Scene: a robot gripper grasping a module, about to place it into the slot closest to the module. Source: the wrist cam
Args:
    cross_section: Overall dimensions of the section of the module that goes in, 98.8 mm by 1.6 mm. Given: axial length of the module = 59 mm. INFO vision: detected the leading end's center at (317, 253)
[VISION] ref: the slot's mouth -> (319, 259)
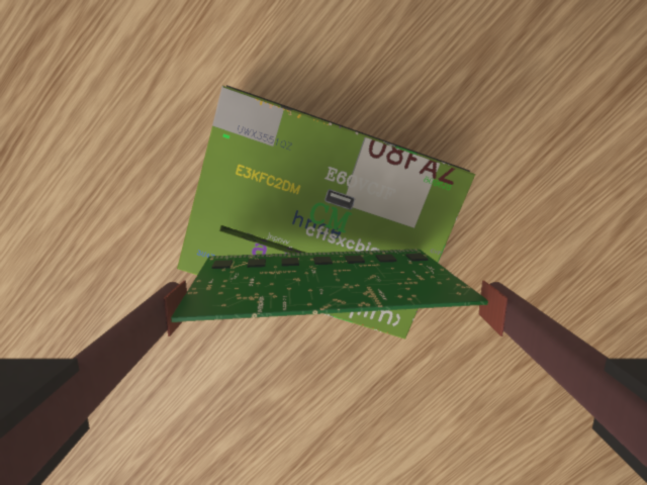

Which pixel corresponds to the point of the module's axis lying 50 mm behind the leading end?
(334, 298)
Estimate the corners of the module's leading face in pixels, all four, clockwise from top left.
(215, 255), (414, 248), (413, 252), (215, 259)
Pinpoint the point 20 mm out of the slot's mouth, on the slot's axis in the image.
(318, 272)
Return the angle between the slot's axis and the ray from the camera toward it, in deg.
16°
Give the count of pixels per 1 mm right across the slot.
2.0
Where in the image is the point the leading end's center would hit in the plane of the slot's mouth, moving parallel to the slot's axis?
(318, 249)
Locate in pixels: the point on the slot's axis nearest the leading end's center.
(319, 263)
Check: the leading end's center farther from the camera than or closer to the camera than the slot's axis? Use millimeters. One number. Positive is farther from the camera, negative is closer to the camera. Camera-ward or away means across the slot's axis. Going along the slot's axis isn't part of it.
-4.9
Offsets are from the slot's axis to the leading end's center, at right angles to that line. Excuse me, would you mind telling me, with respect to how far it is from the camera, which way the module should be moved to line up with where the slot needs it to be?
Farther from the camera
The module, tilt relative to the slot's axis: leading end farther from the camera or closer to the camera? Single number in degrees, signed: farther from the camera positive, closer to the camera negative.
-2
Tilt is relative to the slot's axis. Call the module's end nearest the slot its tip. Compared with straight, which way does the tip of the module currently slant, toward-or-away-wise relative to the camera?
Toward the camera
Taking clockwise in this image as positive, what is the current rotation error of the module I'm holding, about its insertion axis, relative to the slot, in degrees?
-18°
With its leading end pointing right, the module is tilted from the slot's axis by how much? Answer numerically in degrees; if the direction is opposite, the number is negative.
-7
